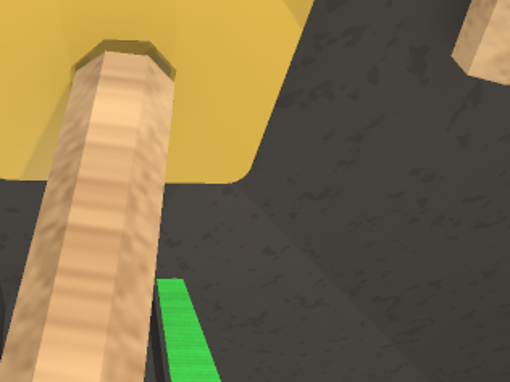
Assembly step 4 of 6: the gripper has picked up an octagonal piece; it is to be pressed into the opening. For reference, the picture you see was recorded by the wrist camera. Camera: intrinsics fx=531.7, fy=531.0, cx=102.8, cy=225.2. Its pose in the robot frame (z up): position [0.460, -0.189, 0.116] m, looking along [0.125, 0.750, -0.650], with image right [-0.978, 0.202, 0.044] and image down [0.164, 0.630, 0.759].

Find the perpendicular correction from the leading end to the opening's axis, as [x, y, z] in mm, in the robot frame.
[0.4, 1.4, 0.0]

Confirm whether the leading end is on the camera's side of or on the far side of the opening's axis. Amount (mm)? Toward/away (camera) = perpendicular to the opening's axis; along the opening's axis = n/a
camera's side, 1.5 mm

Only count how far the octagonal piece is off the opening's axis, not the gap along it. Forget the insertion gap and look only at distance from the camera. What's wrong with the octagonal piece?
Too close to the camera.

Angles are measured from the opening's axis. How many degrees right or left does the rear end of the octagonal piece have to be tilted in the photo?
11.6° right.

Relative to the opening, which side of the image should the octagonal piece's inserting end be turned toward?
Left

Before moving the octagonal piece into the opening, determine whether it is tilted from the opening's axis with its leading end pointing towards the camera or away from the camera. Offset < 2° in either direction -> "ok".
towards

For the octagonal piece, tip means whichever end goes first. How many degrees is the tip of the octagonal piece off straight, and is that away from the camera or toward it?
5.8°, toward the camera

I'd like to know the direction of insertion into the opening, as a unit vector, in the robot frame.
[0.00, 0.00, -1.00]

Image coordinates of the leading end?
(123, 93)

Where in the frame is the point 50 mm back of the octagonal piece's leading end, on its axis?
(89, 285)

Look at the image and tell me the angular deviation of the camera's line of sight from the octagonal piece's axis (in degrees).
42.8°

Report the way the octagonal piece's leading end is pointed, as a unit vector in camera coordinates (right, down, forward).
[0.14, -0.83, 0.55]

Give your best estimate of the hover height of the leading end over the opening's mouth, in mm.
4.3 mm

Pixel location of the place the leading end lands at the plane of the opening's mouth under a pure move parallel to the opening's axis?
(122, 82)
